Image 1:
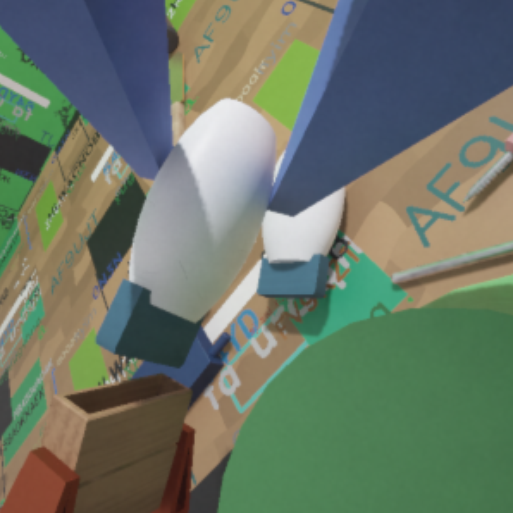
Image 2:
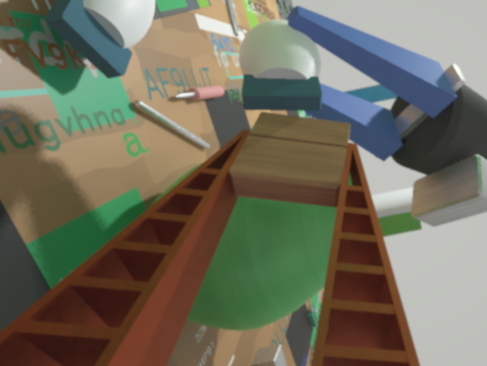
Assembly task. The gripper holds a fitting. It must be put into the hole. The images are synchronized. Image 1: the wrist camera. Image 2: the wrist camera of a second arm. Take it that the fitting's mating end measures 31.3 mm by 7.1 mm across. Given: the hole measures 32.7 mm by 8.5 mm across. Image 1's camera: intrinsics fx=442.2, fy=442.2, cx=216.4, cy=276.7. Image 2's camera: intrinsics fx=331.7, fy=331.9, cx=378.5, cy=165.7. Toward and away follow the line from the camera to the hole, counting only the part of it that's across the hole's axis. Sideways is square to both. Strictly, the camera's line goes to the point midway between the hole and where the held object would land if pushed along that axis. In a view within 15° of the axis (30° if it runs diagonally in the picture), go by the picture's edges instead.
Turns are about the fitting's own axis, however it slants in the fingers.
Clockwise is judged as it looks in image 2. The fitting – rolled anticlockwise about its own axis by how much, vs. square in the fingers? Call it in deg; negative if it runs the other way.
+29.4
